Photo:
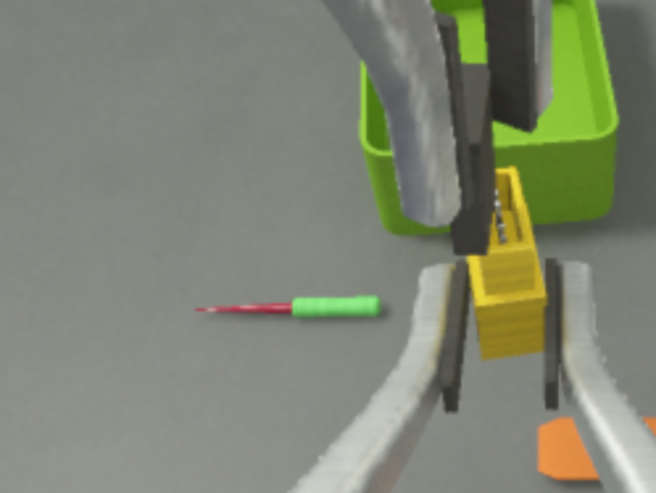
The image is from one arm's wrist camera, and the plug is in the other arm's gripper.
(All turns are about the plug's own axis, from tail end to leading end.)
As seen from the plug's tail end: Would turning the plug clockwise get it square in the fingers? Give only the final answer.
yes
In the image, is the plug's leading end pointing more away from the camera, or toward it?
away
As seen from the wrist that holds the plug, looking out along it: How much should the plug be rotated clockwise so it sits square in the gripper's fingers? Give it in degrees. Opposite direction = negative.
26
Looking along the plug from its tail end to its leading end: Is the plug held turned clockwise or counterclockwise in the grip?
counterclockwise
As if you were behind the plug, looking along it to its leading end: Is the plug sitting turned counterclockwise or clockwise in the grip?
counterclockwise
